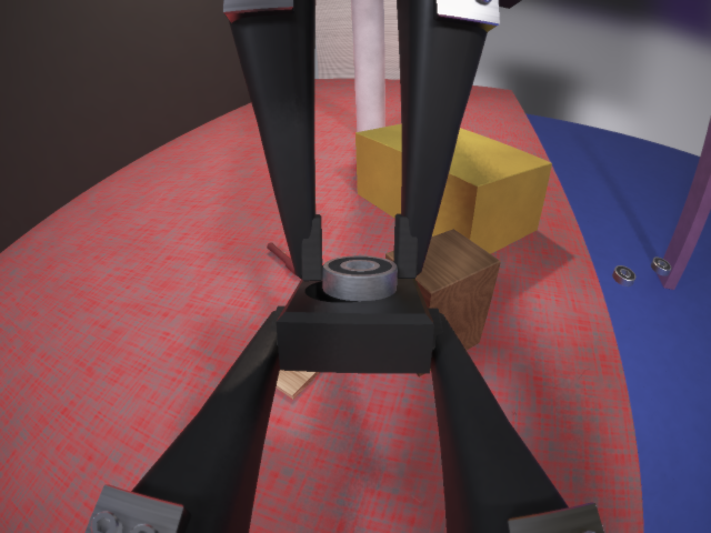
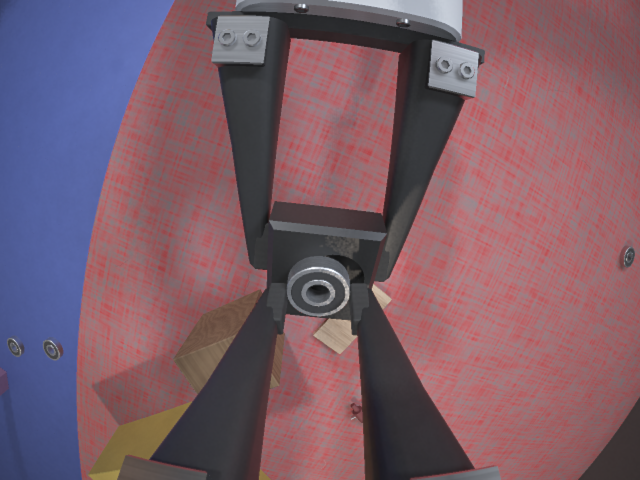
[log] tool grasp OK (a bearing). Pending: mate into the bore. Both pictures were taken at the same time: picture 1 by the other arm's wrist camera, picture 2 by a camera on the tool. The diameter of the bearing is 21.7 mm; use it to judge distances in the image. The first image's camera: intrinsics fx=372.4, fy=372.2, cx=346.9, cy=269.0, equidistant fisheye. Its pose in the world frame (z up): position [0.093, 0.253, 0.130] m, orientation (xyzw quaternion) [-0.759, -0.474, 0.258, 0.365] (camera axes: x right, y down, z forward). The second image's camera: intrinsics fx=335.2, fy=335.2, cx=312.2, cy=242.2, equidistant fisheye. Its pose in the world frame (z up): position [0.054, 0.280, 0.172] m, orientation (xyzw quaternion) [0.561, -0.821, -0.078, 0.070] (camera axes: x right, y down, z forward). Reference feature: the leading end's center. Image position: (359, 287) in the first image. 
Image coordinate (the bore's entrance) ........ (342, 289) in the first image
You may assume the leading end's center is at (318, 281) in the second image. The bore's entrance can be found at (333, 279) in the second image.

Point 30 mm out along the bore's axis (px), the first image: (341, 186)
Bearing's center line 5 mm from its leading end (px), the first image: (360, 271)
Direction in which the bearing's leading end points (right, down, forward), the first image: [0.00, 0.95, 0.30]
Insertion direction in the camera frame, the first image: [0.00, 0.97, 0.26]
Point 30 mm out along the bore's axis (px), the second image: (334, 346)
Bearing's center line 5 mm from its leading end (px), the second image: (318, 290)
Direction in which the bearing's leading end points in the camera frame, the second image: [0.04, -0.52, 0.85]
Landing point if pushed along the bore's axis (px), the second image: (318, 280)
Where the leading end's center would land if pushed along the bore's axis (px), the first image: (359, 289)
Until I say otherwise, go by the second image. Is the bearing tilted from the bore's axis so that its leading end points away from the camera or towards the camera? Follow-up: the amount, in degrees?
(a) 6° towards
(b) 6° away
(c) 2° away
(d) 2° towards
c
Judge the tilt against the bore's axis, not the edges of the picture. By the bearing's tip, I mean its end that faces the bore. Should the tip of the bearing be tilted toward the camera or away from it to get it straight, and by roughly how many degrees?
Toward the camera, 2°
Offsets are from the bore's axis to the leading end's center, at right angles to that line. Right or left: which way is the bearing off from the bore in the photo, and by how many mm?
Left, 5 mm
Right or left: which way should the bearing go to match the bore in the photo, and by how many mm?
Right, 5 mm
